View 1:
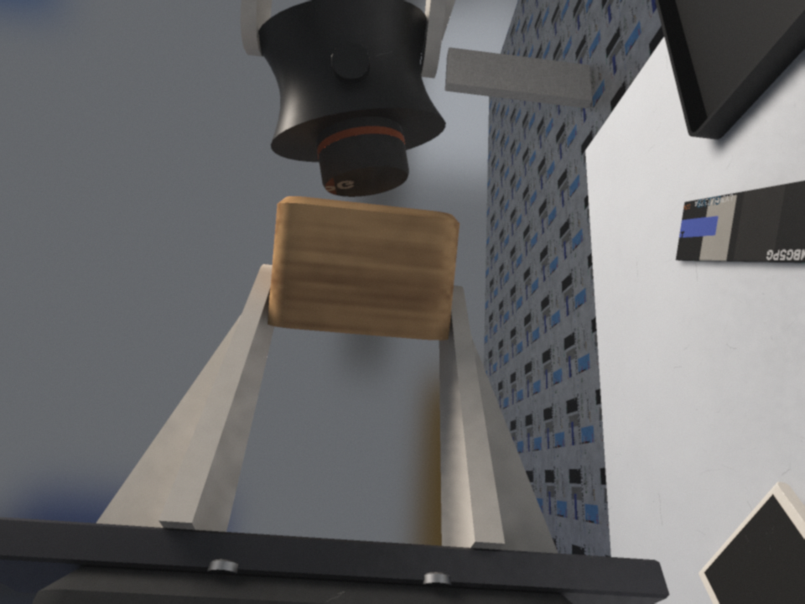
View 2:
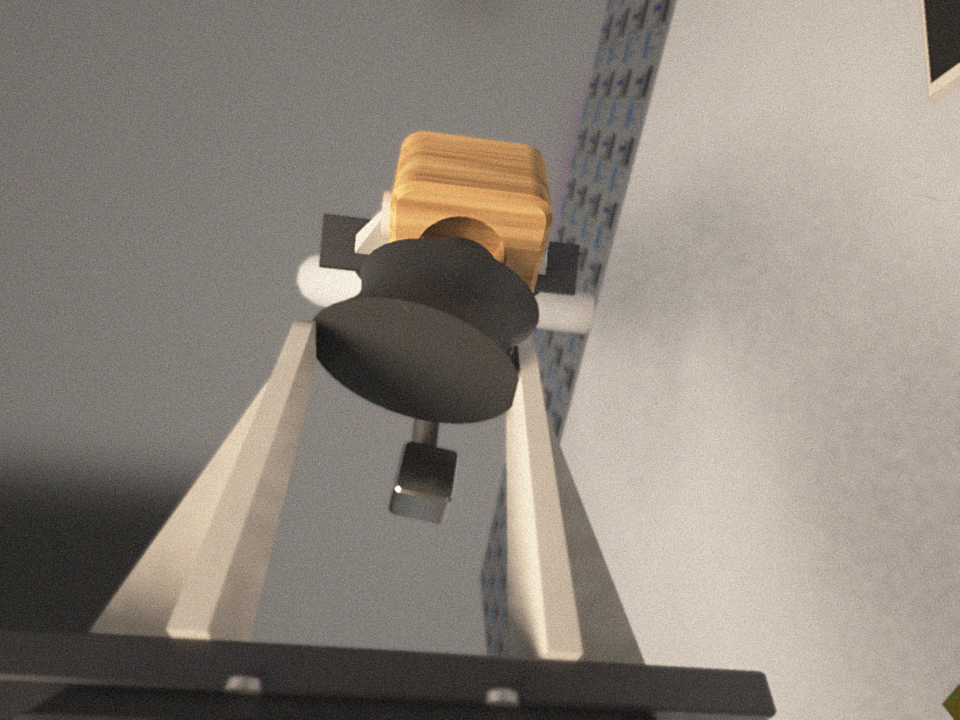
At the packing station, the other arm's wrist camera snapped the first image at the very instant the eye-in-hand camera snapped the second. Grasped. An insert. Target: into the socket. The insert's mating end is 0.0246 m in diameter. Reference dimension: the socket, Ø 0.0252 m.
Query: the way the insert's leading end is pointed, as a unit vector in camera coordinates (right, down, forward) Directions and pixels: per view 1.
[0.16, 0.98, -0.09]
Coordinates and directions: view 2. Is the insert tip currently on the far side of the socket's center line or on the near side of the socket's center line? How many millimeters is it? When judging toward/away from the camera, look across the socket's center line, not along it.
far side, 0.2 mm
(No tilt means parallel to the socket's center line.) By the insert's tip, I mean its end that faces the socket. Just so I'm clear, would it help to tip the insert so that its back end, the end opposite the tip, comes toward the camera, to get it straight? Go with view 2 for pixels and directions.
No
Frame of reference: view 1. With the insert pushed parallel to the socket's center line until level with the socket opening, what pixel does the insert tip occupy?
[364, 214]
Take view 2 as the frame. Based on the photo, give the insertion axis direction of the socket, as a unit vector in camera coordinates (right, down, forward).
[0.01, -0.72, 0.69]
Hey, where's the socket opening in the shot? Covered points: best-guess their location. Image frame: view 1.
[364, 214]
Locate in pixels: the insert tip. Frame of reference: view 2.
[460, 275]
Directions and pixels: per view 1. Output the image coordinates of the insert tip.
[366, 182]
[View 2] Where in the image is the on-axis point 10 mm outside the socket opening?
[460, 277]
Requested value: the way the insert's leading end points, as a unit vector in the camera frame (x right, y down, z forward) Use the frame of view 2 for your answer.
[0.22, -0.57, 0.79]
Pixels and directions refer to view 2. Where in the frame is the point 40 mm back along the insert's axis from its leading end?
[417, 354]
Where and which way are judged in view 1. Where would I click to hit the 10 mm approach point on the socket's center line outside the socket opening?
[367, 178]
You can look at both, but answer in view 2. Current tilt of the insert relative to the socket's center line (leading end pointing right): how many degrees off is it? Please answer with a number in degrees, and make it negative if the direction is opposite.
+13
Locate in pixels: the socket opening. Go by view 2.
[461, 256]
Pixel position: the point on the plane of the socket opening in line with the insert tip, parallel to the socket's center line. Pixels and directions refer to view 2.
[461, 256]
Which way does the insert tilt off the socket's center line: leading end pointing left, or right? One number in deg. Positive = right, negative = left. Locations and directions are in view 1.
+14
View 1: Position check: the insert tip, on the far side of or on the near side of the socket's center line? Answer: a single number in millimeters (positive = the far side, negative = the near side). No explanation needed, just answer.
-0.2
